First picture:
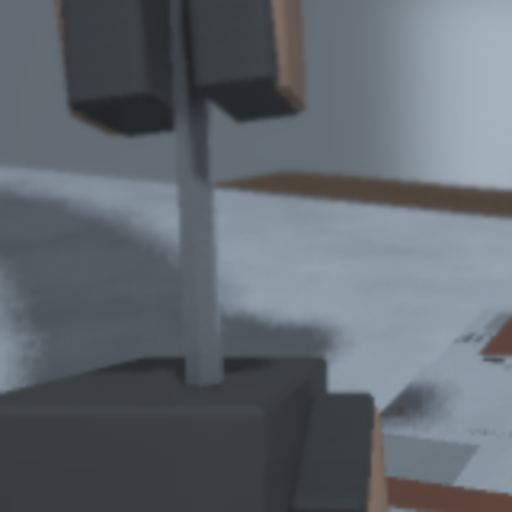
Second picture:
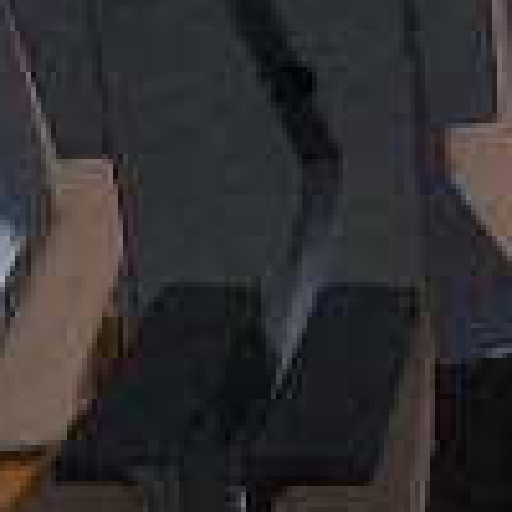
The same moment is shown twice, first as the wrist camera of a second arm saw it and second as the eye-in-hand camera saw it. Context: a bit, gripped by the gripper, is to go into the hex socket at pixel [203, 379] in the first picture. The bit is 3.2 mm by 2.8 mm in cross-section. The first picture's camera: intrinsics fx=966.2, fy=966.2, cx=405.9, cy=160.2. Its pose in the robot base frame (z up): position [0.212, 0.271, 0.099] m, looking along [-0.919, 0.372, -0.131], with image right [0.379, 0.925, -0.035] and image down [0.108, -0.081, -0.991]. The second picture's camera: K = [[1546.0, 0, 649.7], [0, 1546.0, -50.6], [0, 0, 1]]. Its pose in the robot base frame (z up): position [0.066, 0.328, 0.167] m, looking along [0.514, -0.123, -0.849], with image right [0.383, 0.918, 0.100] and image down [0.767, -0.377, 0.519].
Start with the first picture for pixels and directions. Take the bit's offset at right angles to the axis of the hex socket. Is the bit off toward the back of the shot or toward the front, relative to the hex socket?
Toward the front
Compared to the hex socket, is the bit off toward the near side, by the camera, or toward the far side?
Toward the near side, 7.8 mm.
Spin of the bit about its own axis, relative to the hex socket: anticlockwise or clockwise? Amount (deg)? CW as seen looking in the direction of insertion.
Can't tell exactly from this view: probably between 20° clockwise and 11° anticlockwise. I'd look again from closer, or from another side.
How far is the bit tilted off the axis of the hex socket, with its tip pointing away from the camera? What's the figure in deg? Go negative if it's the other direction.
6
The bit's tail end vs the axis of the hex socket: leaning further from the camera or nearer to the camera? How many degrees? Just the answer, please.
6° nearer
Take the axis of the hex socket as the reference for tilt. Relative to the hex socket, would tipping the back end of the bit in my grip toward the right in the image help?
Yes
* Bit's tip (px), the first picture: (204, 384)
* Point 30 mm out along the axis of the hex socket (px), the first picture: (212, 62)
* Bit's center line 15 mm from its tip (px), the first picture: (196, 207)
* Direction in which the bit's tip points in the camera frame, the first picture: [0.05, 1.00, -0.01]
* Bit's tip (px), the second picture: (325, 173)
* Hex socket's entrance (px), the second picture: (294, 82)
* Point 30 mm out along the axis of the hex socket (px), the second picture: (247, 265)
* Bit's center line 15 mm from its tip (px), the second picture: (302, 286)
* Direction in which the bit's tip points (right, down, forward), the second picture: [-0.08, -0.39, 0.92]
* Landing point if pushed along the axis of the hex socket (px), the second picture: (325, 171)
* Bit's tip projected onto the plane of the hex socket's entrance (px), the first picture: (204, 388)
